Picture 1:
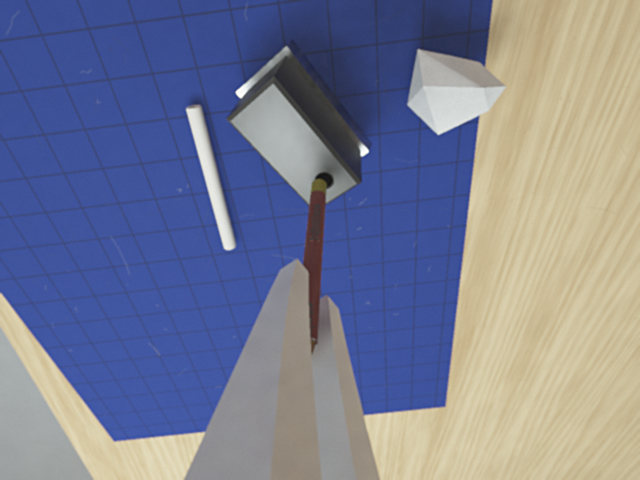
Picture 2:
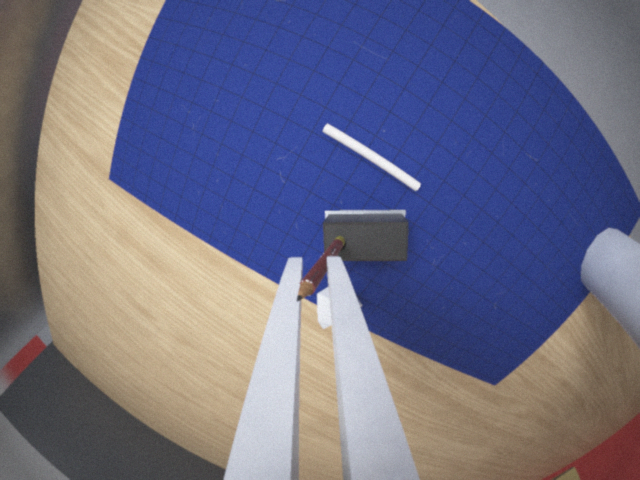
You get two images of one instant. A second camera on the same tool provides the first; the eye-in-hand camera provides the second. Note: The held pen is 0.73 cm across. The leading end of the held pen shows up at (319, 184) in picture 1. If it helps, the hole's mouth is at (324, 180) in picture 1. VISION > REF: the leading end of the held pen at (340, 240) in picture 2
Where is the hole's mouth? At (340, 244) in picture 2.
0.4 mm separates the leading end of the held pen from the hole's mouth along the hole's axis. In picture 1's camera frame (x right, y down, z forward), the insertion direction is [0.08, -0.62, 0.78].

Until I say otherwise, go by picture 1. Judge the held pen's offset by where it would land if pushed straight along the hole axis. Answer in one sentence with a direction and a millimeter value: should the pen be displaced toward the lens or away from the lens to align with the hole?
It should be displaced 2 mm toward the lens.
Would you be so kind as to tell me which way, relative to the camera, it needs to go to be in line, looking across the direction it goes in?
Toward the camera
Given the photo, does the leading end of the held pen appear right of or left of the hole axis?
Left
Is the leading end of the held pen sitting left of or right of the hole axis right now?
Left
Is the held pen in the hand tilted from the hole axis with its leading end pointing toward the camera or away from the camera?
Toward
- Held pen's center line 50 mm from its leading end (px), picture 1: (312, 261)
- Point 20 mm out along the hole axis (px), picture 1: (321, 204)
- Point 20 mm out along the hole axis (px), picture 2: (337, 253)
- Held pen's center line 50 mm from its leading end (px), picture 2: (324, 262)
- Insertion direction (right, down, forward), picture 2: [0.15, -0.26, 0.95]
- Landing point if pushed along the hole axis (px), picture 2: (340, 240)
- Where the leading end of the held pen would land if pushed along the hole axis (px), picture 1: (319, 183)
